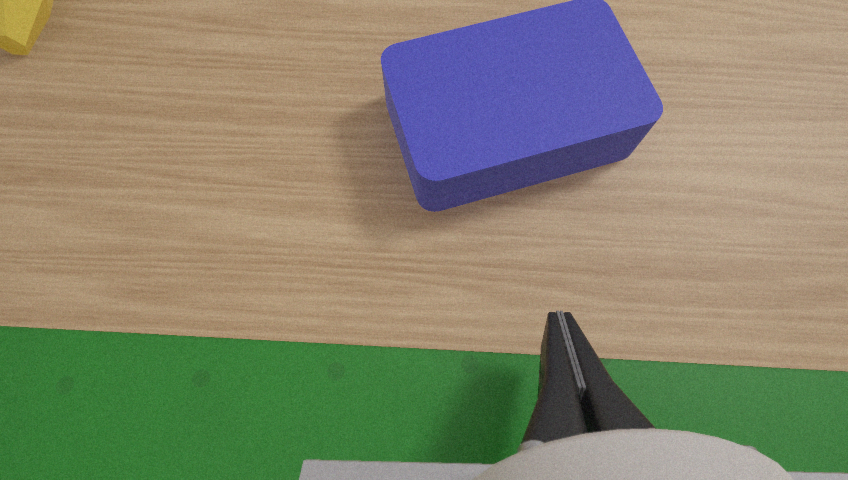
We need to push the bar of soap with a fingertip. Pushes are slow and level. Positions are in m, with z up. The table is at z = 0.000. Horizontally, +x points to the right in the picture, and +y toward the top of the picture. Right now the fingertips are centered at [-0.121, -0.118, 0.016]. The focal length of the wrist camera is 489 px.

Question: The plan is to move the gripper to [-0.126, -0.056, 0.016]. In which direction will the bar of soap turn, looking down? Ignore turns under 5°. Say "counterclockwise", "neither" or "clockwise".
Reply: neither
